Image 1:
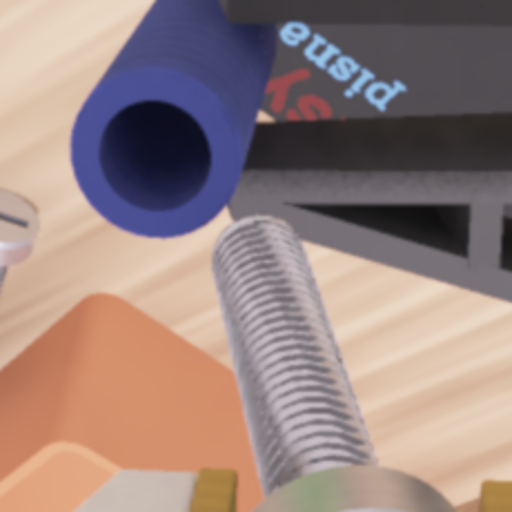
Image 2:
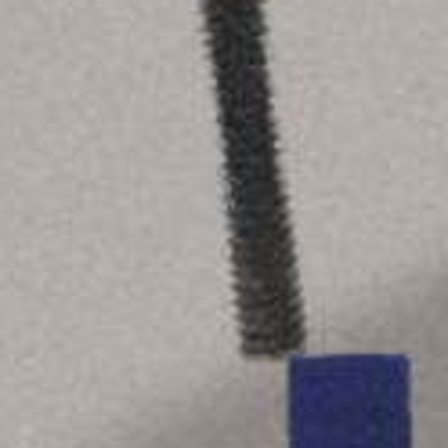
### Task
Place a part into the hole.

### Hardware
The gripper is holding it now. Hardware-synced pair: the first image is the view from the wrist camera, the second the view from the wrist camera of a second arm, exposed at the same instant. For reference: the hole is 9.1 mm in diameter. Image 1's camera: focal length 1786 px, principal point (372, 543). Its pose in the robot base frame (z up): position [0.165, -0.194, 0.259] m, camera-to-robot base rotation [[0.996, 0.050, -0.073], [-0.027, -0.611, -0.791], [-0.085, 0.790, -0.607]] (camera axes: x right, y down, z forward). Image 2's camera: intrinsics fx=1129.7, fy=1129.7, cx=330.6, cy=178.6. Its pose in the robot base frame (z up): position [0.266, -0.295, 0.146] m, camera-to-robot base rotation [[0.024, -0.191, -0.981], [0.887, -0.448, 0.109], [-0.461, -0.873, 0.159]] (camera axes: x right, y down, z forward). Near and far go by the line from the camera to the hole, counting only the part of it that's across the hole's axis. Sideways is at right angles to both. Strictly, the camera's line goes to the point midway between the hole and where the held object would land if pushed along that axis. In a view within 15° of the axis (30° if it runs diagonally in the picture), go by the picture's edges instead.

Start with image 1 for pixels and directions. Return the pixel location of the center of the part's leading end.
(257, 257)

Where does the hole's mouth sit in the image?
(155, 156)

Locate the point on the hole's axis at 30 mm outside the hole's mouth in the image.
(100, 271)

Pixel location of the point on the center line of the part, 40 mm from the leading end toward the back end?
(328, 505)

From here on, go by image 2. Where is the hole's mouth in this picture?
(347, 356)

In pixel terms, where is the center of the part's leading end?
(275, 353)

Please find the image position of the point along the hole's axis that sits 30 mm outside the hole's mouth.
(341, 97)

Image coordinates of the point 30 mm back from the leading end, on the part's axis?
(240, 73)

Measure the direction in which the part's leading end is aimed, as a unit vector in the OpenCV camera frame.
[0.12, 0.99, 0.07]

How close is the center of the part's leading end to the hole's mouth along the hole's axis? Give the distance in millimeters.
1 mm

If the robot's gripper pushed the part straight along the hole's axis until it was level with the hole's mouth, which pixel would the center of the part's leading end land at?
(275, 361)

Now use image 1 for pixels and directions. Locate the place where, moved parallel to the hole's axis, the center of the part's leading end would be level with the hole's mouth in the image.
(258, 254)

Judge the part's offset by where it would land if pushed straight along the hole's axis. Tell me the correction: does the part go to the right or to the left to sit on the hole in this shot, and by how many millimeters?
To the left, 10 millimeters

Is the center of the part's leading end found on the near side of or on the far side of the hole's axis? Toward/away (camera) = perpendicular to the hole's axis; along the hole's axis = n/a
far side

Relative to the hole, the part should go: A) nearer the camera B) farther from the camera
A

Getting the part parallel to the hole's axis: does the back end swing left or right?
left

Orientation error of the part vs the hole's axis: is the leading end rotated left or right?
left

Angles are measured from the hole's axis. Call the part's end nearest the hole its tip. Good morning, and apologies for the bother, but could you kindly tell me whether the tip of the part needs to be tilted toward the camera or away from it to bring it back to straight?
Away

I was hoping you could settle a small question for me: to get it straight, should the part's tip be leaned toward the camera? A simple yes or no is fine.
No

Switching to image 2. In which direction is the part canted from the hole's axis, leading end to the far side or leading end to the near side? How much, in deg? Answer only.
far side, 10°

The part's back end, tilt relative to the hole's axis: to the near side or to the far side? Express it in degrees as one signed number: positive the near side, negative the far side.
10

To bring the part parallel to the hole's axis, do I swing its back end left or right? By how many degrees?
right, 6°

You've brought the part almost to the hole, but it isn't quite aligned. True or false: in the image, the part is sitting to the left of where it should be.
True
